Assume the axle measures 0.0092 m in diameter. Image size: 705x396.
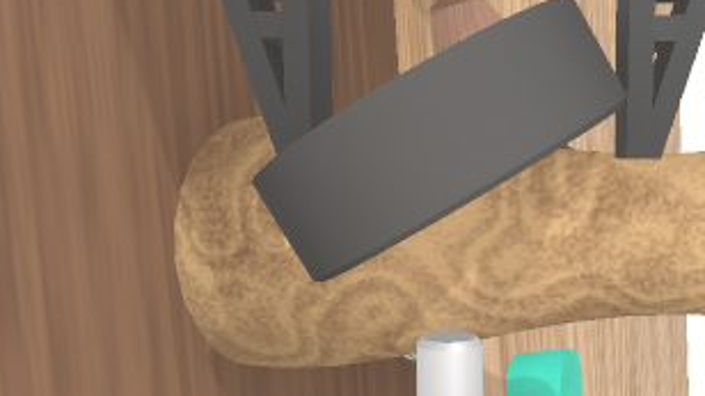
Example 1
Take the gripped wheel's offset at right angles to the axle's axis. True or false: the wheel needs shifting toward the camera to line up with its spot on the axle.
True

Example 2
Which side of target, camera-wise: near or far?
Far.

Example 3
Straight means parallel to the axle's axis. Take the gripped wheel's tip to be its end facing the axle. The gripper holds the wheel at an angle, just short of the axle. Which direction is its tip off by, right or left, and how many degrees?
Right, 30 degrees

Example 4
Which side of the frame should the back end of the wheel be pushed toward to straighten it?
Right

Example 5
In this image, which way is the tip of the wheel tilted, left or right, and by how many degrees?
Right, 30 degrees

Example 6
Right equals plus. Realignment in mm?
-3.4 mm

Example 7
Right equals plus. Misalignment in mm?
3.4 mm

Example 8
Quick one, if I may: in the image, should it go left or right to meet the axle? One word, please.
left
